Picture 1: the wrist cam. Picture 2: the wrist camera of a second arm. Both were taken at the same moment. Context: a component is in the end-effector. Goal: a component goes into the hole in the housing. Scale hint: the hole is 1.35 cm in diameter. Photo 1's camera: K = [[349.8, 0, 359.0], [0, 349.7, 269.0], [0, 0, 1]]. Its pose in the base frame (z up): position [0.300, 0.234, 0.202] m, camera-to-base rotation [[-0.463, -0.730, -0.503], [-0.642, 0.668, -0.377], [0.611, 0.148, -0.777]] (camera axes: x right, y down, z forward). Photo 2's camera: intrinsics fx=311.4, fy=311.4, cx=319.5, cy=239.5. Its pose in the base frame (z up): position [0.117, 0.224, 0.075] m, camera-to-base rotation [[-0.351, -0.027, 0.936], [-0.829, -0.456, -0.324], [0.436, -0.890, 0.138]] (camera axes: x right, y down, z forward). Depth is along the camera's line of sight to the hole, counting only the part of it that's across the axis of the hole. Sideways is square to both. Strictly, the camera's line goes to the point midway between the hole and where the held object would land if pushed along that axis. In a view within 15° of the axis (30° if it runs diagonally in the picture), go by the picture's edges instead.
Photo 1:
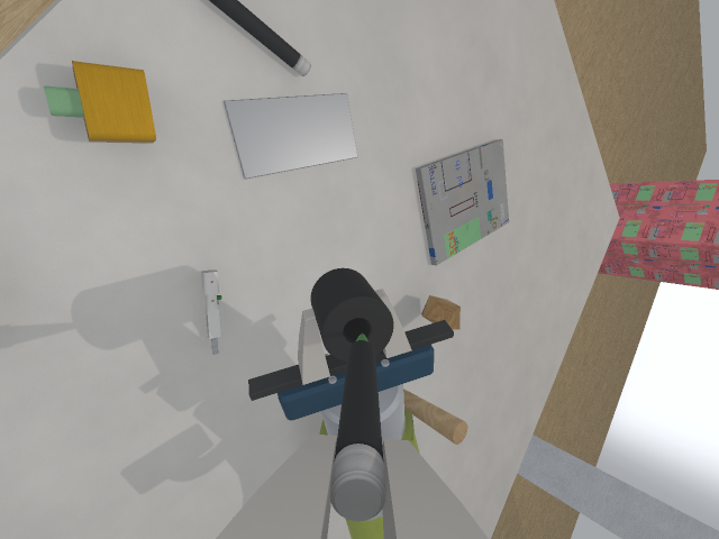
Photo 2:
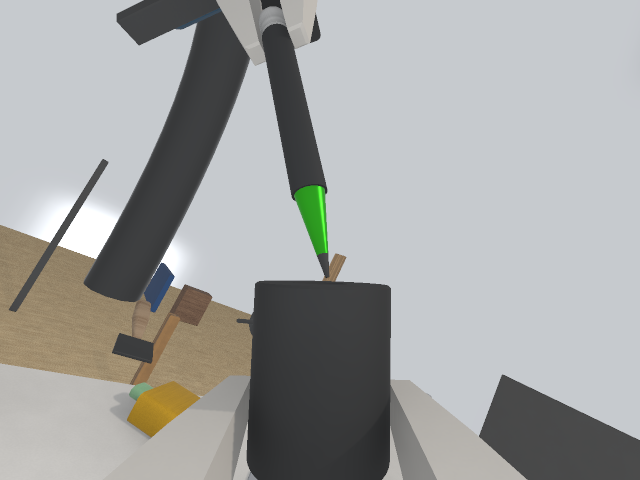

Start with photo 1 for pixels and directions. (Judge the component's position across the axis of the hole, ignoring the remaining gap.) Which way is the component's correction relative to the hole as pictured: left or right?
Left
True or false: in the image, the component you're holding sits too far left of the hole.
False
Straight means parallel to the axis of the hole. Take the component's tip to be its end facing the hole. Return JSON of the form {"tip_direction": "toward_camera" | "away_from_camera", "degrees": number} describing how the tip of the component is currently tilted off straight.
{"tip_direction": "away_from_camera", "degrees": 17}
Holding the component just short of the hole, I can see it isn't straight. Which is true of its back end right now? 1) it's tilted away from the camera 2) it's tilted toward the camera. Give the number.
2
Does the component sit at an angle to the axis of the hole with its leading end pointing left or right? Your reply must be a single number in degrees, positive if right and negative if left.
9
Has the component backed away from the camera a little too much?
Yes
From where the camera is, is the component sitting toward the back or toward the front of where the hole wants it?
back
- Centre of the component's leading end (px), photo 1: [362, 333]
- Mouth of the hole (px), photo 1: [357, 331]
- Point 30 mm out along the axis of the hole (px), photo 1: [375, 368]
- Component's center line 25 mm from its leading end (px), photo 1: [361, 352]
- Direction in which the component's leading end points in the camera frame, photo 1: [0.02, -0.13, 0.99]
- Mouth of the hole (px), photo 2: [319, 283]
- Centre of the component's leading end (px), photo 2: [327, 277]
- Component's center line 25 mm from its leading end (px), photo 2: [310, 195]
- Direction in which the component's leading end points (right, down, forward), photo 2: [0.20, 0.92, -0.34]
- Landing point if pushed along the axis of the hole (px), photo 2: [327, 283]
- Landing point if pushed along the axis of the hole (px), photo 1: [361, 331]
